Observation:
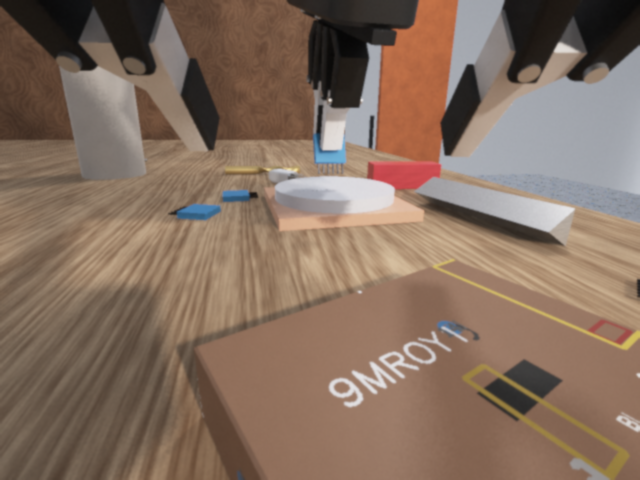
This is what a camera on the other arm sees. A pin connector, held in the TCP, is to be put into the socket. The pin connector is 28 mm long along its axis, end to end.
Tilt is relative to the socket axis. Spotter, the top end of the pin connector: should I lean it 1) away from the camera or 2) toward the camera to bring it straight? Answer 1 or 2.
2
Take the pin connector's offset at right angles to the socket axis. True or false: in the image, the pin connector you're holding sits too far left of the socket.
False
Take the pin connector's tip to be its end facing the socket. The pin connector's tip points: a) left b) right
b
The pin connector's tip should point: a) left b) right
a
